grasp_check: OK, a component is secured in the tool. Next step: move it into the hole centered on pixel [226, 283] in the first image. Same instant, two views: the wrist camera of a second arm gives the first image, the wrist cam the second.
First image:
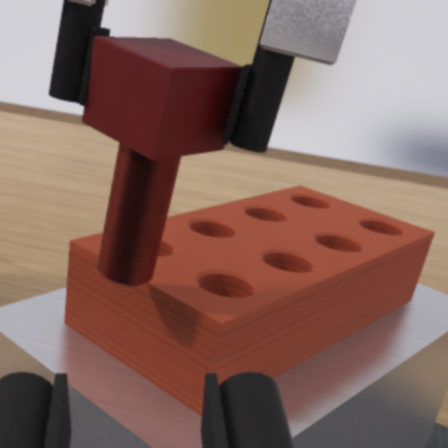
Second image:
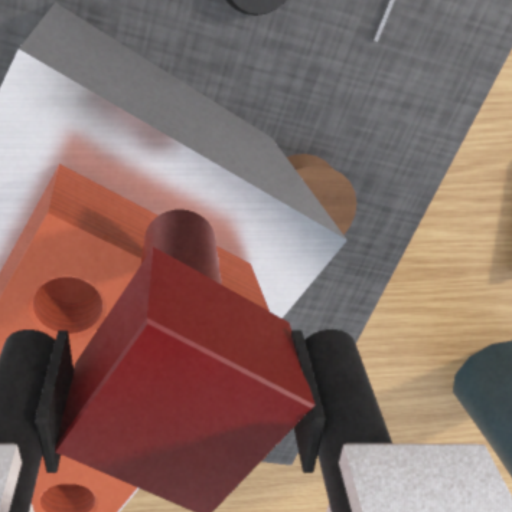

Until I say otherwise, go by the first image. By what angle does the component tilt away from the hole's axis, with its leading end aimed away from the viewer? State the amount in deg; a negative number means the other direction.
3.8

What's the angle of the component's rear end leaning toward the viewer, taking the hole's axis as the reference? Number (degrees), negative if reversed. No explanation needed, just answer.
3.8

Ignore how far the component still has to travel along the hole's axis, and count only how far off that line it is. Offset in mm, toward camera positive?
22.7 mm

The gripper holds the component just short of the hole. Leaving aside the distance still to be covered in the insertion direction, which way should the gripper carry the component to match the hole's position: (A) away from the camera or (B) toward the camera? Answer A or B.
A

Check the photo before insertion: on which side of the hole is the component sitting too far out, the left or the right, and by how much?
The left, 38.1 mm

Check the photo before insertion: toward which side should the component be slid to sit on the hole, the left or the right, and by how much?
The right, 38.1 mm

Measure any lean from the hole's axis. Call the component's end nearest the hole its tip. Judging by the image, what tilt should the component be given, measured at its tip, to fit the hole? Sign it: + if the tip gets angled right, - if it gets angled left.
5.0°

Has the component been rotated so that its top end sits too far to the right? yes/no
yes
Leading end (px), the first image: [124, 274]
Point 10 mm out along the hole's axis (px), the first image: [230, 259]
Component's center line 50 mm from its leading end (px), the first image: [152, 139]
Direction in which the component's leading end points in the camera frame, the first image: [-0.19, 0.83, 0.52]
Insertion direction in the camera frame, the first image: [-0.11, 0.88, 0.46]
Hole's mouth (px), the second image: [67, 308]
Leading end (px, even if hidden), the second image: [179, 239]
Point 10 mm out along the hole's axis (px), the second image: [65, 327]
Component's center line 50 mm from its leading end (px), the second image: [180, 339]
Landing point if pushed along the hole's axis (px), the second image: [177, 227]
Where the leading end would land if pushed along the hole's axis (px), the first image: [122, 293]

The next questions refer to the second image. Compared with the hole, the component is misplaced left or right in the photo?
Right

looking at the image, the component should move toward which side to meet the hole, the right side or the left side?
the left side

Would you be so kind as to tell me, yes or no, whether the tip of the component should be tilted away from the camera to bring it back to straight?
No

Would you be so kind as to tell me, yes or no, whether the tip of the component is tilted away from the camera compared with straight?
Yes
